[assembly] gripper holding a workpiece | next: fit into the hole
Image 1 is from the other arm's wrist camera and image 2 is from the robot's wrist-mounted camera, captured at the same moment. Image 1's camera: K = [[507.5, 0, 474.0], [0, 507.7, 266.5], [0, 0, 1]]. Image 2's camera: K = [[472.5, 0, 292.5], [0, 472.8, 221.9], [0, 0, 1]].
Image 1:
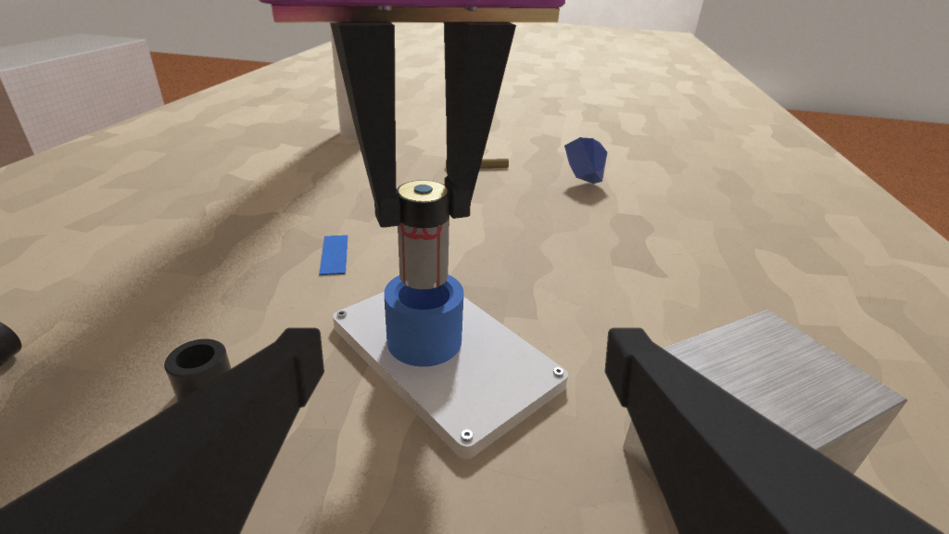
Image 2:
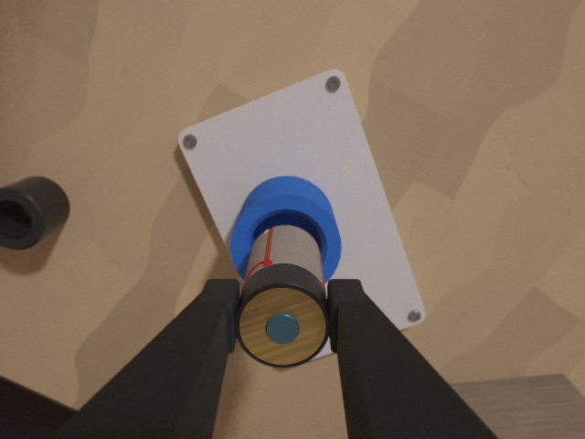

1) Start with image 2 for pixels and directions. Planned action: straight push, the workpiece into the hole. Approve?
Yes. It's lined up and straight, so guide it straight in.
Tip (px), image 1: x=423, y=275
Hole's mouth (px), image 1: x=424, y=291
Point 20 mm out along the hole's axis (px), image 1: x=423, y=260
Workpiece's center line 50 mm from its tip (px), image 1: x=423, y=190
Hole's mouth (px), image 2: x=285, y=248
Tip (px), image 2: x=285, y=258
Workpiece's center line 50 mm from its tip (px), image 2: x=282, y=327
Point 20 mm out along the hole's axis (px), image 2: x=285, y=268
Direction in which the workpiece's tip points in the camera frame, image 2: [0.00, -0.30, 0.95]
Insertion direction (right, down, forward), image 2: [0.00, -0.30, 0.95]
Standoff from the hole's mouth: 10.3 mm
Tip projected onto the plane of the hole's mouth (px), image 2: x=285, y=248
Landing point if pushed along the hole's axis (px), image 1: x=424, y=291
